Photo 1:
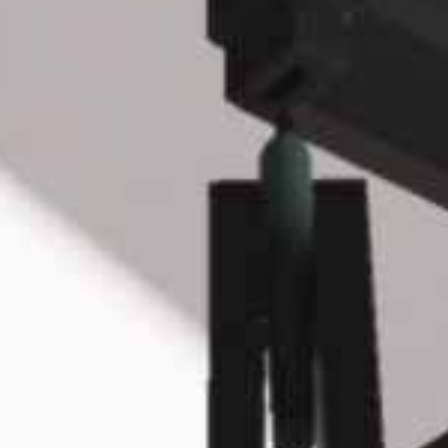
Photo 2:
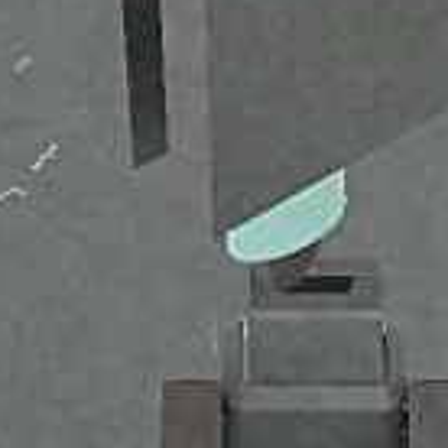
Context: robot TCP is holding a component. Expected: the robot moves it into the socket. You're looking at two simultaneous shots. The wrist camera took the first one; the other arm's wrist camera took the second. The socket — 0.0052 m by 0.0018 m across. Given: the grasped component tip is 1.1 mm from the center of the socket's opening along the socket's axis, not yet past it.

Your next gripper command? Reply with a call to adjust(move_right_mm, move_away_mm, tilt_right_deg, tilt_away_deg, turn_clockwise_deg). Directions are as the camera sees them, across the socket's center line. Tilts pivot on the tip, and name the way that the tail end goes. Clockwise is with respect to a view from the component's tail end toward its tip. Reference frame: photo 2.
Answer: adjust(1.7, 1.3, 0, 0, 39)
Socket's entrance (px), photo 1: [284, 86]
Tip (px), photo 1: [283, 115]
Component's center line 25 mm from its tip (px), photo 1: [291, 383]
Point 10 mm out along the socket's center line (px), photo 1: [287, 185]
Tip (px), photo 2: [287, 285]
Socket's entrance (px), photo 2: [314, 283]
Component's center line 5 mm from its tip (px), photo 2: [287, 229]
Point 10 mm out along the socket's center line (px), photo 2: [316, 169]
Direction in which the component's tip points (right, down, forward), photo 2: [0.00, 0.71, 0.70]
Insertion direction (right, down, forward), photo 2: [0.00, 0.71, 0.70]
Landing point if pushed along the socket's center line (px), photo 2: [287, 297]
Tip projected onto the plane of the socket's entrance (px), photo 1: [283, 105]

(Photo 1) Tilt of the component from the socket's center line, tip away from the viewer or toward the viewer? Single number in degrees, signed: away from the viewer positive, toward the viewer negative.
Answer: 0
